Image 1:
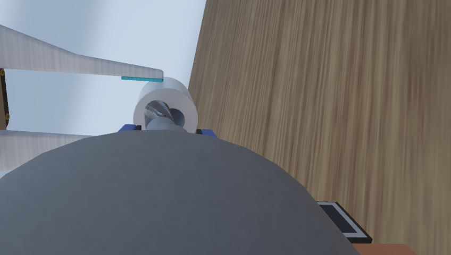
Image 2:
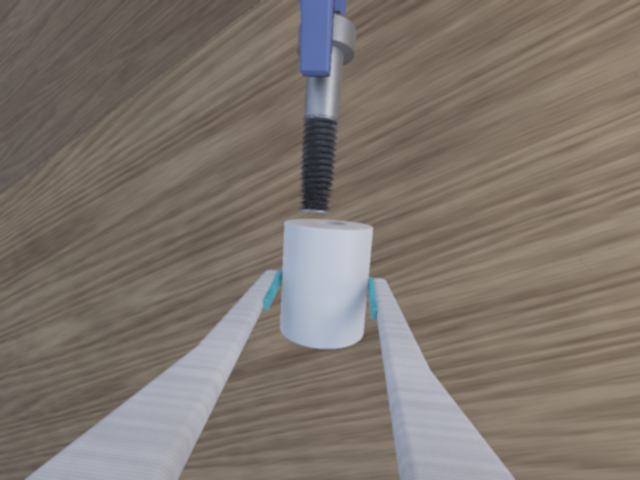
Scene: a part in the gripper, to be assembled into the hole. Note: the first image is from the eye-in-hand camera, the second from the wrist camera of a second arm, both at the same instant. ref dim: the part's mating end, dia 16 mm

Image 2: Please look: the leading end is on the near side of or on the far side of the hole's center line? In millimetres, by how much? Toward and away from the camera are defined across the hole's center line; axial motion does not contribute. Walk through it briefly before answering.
Image 2: leading end at (314, 212), hole at (329, 222)
Image 1: leading end at (157, 112), hole at (172, 120)
Let g be the gap along the axis, d the offset away from image 2's camera, and s the offset to the right in image 2
s ≈ -7.4 mm
In image 2 it looks 4.3 mm out along the axis: 0.99 g + 0.1 d = 4.3
In image 1 it looks -8.6 mm across the axis (right is positive): 1.0 d - 0.08 s = -8.6
Solving: g = 5.3 mm, d = -9.2 mm
Answer: near side, 9.2 mm
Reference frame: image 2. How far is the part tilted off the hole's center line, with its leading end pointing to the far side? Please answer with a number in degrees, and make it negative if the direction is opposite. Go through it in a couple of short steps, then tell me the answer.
Leading end at (314, 212)
50 mm back along its center line: (322, 98)
If it were straight, that would be at (321, 95)
The difference has a component of 2.2 px to the far side
At about 0.69 px/mm, that's 2.2 / 0.69 = 3.2 mm
Its rear end leans asin(3.2 / 50) = 4° that way, so its leading end points to the near side
Answer: -4
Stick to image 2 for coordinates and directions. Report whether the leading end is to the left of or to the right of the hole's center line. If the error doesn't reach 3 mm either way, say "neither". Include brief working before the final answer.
Leading end at (314, 212), hole at (329, 222)
Gap along the axis ≈ 5.3 mm
Pushed straight in, it lands at (313, 224)
Its miss has a component of 15.7 px left
Scale that way ≈ 2.11 px/mm
Offset = 15.7 / 2.11 = 7.4 mm
Answer: left
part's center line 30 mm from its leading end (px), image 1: (160, 125)
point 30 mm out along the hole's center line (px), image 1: (174, 134)
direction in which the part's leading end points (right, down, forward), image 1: [-0.25, -0.29, 0.92]
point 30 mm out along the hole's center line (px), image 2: (333, 159)
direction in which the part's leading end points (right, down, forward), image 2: [-0.07, 0.99, 0.10]
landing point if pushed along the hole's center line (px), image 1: (157, 110)
